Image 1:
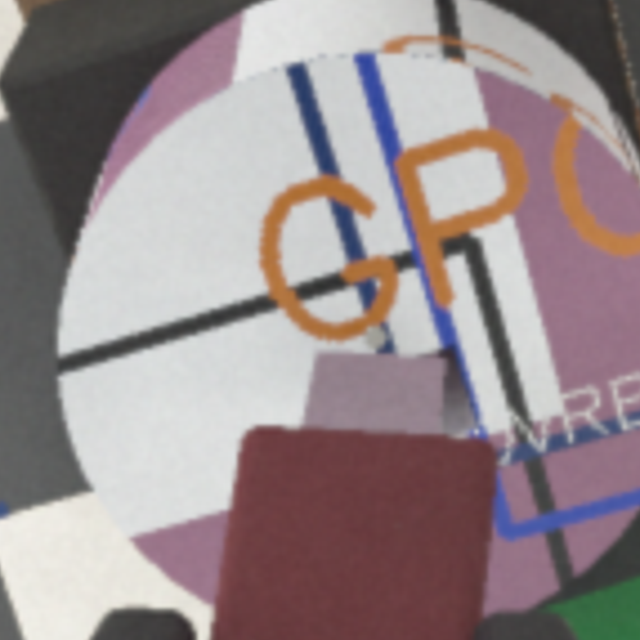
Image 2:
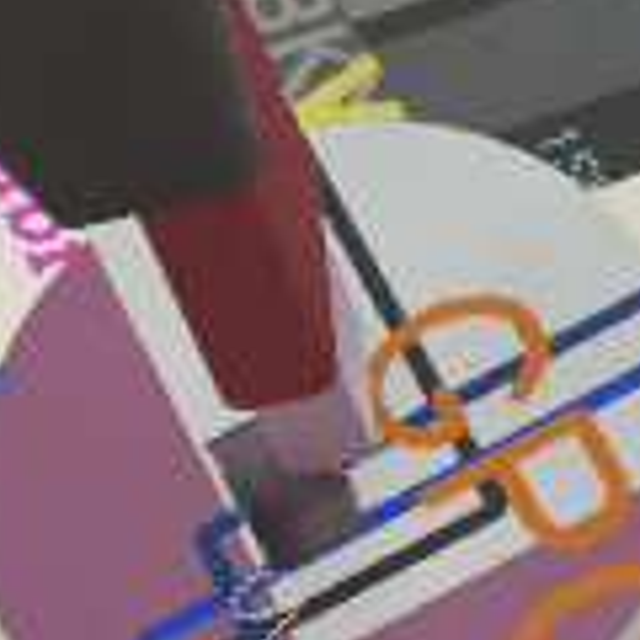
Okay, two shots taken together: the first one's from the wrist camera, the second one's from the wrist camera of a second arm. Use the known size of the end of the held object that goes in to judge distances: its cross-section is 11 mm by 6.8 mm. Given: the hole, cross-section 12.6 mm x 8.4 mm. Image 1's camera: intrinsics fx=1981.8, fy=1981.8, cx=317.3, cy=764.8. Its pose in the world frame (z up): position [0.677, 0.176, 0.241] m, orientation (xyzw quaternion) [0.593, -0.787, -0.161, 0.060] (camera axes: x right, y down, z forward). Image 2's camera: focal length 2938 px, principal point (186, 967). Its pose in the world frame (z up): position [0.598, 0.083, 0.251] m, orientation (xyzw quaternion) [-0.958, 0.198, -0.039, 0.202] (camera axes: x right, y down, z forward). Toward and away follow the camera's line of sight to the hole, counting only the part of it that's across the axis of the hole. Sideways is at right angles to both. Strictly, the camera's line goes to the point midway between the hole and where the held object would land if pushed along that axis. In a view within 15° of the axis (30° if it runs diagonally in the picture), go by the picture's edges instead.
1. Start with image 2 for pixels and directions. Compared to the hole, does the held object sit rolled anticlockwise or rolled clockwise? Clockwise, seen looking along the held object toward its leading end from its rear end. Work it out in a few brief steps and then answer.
Across its leading end, its midline runs from (285, 415) to (370, 396)
Matched to the hole, that would run from (288, 426) to (366, 384)
So it's rolled about 19° clockwise
Answer: Clockwise
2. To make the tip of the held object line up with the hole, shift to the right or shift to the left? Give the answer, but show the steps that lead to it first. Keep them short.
Leading end at (327, 405), hole at (287, 483)
Gap along the axis ≈ 6.9 mm
Pushed straight in, it lands at (347, 447)
Its miss has a component of 69.3 px to the right
Scale that way ≈ 13.23 px/mm
Offset = 69.3 / 13.23 = 5.2 mm
Answer: Left
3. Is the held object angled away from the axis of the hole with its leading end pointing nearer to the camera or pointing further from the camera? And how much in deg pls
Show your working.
Leading end at (327, 405)
20 mm back along its center line: (257, 252)
If it were straight, that would be at (264, 268)
The difference has a component of 17.9 px further from the camera
At about 12.6 px/mm, that's 17.9 / 12.6 = 1.4 mm
Its rear end leans asin(1.4 / 20) = 4° that way, so its leading end points nearer to the camera
Answer: Nearer, 4°
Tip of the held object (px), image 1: (379, 388)
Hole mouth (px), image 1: (398, 408)
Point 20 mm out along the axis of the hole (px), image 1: (403, 509)
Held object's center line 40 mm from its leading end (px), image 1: (347, 630)
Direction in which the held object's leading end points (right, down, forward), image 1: [0.08, -0.58, 0.81]
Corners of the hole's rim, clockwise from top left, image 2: (206, 446), (302, 393), (370, 522), (272, 574)
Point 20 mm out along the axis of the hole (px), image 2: (222, 358)
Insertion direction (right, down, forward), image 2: [0.26, 0.29, 0.92]
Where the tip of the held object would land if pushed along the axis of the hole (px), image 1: (378, 357)
